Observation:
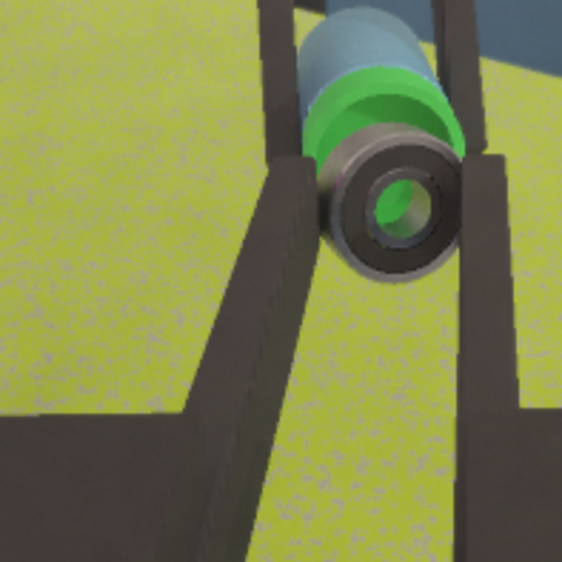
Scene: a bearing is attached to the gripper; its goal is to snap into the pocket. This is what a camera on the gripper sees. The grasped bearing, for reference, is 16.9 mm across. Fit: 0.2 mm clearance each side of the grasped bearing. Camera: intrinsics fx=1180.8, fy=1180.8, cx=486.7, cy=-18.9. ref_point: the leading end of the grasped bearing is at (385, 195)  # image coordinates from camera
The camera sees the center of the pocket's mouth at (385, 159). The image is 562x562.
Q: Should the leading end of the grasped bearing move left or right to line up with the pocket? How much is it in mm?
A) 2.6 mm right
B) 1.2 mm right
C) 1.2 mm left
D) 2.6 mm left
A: B
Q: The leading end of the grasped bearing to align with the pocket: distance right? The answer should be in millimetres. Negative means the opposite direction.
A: 1.2
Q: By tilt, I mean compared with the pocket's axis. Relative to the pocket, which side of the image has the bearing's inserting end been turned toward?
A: Left
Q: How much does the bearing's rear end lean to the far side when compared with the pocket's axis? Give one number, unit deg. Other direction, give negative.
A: -4
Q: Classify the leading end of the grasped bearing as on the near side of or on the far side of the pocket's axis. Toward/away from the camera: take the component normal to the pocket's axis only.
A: Near side
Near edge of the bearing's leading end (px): (365, 126)
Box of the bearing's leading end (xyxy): [313, 122, 453, 268]
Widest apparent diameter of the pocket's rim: 139 px
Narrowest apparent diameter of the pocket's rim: 128 px
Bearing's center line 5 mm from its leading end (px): (400, 206)
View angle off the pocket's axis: 22°
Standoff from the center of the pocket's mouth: 14.2 mm
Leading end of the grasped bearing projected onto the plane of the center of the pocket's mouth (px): (373, 150)
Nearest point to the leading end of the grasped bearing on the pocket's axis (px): (398, 205)
